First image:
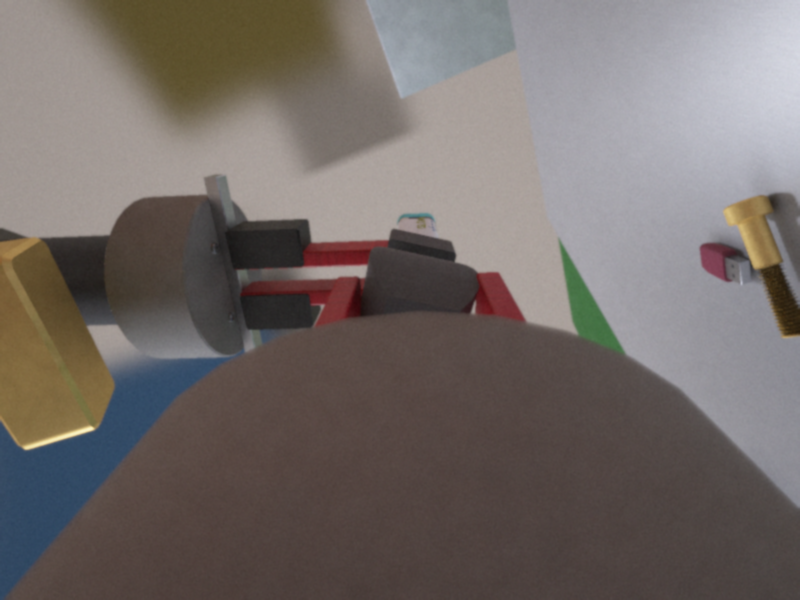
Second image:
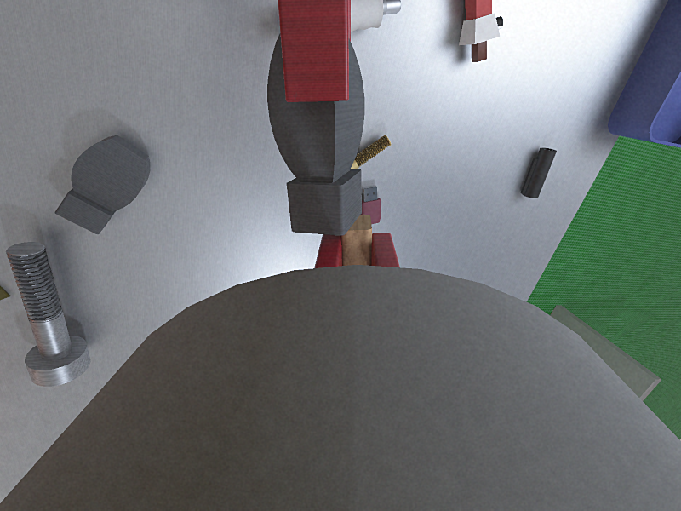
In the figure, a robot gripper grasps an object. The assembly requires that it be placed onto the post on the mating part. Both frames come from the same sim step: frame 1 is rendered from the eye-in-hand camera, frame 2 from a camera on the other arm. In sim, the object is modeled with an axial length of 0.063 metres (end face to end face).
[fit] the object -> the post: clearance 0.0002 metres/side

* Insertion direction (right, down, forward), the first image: [0.03, -0.41, 0.91]
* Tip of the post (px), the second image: (356, 221)
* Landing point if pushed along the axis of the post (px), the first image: (416, 256)
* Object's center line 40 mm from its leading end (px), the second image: (322, 107)
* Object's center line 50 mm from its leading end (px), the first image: (418, 303)
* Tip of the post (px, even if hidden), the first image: (417, 279)
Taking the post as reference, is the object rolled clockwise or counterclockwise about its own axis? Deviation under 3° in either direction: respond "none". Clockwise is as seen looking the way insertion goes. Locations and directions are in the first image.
Clockwise
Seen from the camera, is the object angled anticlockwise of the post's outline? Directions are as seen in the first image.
No
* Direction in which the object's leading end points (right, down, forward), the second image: [0.04, 0.91, 0.42]
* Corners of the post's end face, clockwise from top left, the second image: (342, 214), (370, 214), (372, 229), (340, 230)
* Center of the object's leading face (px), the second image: (328, 221)
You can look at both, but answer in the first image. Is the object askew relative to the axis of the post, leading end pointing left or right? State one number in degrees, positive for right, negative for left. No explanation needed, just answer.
0
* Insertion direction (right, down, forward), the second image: [0.03, 0.91, 0.42]
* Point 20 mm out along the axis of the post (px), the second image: (355, 168)
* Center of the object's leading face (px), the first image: (416, 256)
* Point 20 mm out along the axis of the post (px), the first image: (418, 297)
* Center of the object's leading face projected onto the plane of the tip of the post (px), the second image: (328, 222)
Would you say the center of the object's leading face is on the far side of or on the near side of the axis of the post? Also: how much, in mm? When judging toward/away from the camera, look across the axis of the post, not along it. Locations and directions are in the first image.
Near side, 11 mm
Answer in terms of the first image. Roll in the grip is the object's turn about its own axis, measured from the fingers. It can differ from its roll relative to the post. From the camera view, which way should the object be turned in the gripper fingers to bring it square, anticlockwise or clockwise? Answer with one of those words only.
anticlockwise
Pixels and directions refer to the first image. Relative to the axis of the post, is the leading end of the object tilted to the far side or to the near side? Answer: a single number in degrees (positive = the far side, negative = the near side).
1
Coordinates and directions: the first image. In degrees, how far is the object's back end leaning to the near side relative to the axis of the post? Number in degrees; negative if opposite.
1
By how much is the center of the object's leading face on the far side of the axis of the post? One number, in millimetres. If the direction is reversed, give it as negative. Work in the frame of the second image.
0
